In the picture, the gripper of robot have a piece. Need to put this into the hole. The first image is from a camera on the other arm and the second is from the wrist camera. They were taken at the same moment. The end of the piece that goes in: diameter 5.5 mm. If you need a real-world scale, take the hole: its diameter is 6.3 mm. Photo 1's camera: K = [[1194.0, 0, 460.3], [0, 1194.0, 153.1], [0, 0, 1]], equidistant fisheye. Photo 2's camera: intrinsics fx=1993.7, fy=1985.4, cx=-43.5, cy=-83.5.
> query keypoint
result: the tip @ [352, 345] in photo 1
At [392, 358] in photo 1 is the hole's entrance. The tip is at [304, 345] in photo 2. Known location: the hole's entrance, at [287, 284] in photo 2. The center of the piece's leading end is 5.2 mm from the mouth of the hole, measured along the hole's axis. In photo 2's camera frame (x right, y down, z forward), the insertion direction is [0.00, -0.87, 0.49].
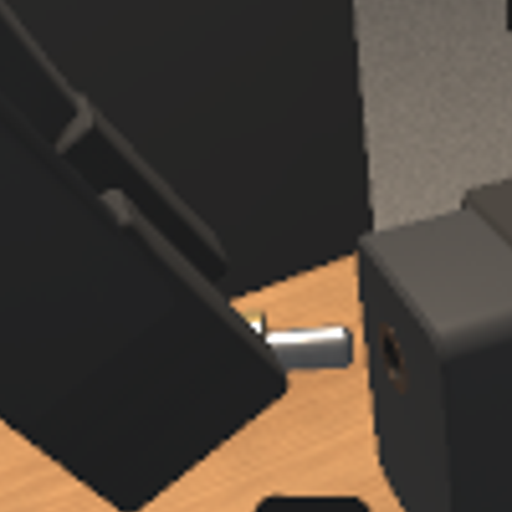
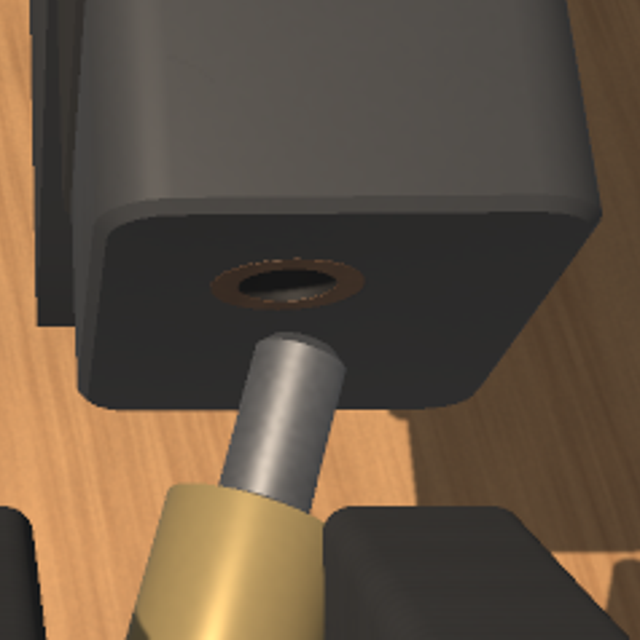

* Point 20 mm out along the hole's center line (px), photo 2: [314, 610]
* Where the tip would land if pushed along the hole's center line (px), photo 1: [390, 334]
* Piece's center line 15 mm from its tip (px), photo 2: [240, 587]
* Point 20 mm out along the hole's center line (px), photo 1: [245, 401]
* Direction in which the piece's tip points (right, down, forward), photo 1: [0.99, -0.09, 0.07]
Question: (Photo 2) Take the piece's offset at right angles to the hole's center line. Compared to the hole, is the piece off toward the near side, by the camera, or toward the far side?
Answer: Toward the near side, 4 mm.
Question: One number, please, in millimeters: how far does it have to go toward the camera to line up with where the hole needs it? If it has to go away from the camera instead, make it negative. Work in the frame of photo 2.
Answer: -4 mm
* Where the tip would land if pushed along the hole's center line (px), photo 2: [296, 264]
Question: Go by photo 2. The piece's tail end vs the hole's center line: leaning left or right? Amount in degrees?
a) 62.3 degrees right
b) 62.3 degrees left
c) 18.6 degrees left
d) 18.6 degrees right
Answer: c
